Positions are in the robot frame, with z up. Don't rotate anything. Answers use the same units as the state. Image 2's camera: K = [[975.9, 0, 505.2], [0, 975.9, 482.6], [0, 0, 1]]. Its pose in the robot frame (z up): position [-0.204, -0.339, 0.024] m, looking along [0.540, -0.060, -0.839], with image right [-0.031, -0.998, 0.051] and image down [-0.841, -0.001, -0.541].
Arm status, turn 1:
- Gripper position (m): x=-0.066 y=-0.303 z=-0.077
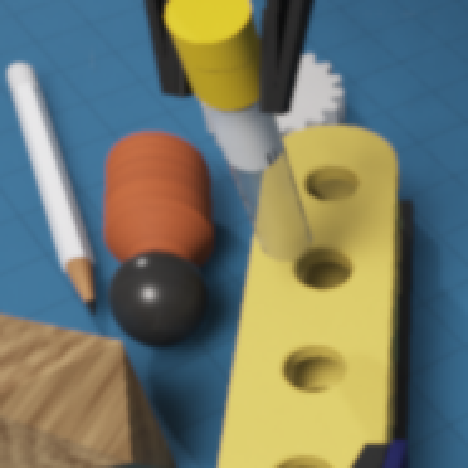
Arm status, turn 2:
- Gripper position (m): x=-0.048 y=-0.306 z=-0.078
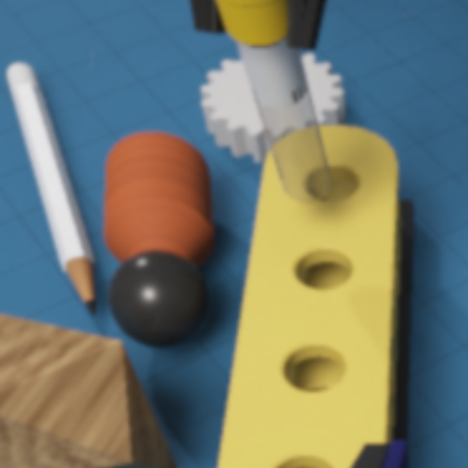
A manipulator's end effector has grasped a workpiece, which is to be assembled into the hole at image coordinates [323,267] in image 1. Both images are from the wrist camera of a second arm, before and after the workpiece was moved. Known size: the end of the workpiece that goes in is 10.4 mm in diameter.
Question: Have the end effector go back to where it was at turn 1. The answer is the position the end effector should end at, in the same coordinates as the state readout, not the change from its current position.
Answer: x=-0.066 y=-0.303 z=-0.077
